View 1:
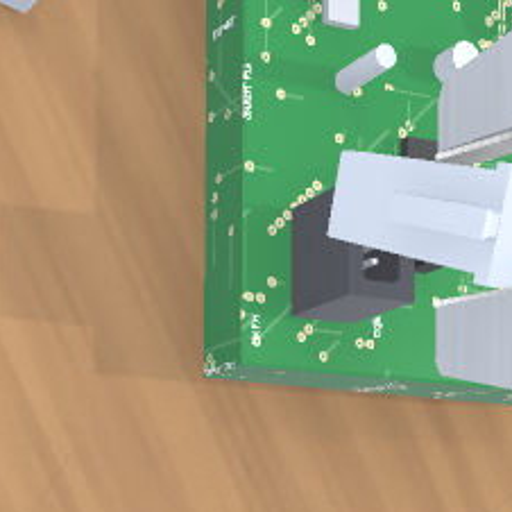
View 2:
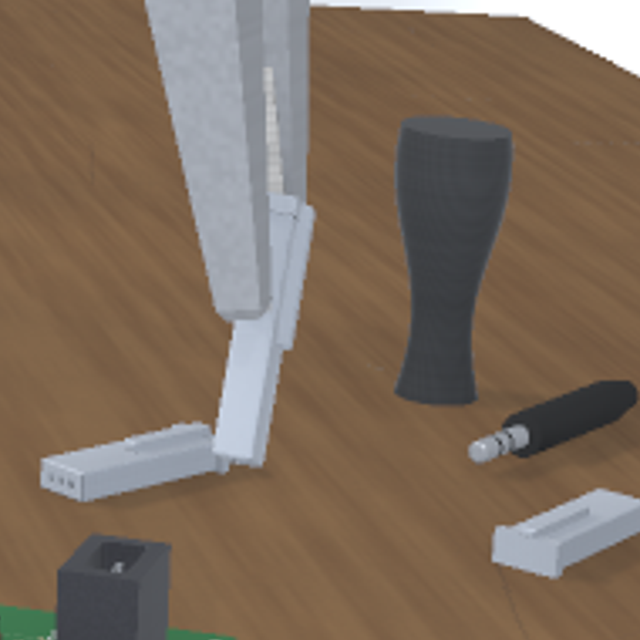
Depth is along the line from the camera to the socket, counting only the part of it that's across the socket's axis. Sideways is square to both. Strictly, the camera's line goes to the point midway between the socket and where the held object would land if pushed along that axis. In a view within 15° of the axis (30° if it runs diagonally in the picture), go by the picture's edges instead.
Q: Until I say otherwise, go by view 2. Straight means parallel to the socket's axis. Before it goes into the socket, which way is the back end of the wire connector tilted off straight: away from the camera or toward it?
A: The back end is tilted 21° away from the camera.
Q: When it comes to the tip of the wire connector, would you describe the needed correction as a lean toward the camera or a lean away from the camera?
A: Away
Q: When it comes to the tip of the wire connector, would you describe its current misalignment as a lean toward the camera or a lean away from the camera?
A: Toward
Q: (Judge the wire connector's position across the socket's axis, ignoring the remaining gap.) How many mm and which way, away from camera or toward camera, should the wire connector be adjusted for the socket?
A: 3.3 mm away from the camera.
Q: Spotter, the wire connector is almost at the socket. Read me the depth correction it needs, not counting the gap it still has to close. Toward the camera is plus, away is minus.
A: -3.3 mm
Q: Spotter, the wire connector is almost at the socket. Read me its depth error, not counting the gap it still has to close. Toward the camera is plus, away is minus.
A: +3.3 mm
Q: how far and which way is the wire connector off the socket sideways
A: 13.2 mm right
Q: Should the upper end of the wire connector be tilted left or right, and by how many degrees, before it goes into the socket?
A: Left, 7 degrees
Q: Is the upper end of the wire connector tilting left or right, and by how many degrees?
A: Right, 7 degrees
